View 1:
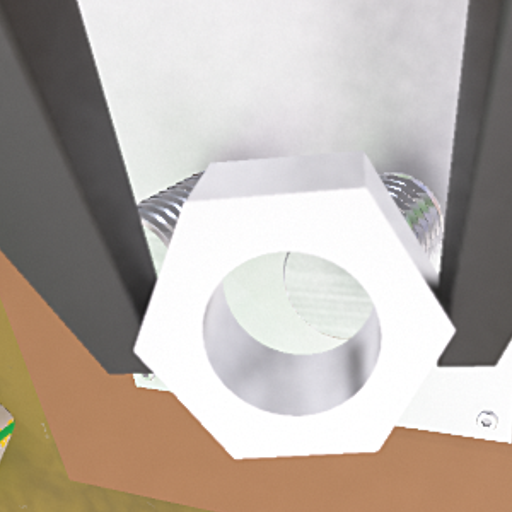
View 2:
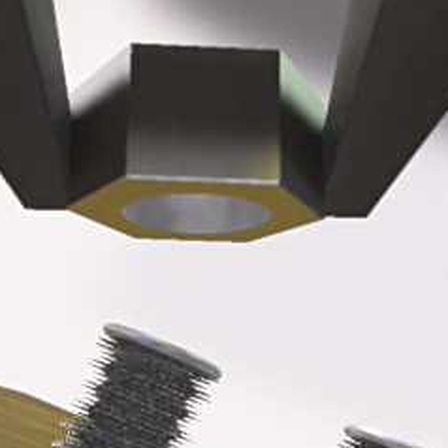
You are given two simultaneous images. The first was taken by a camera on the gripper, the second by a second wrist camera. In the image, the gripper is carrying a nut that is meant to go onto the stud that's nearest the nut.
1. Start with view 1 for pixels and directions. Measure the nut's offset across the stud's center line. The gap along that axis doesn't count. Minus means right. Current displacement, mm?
-2.2 mm
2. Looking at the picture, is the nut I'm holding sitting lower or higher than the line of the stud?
higher
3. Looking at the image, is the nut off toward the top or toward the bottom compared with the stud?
It's off toward the top of the image.
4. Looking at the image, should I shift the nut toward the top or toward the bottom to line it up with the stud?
Shift it toward the bottom of the image.
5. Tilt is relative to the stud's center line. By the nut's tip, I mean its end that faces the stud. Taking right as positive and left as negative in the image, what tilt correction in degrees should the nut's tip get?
21°
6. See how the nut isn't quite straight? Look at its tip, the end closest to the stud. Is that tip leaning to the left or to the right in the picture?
Left
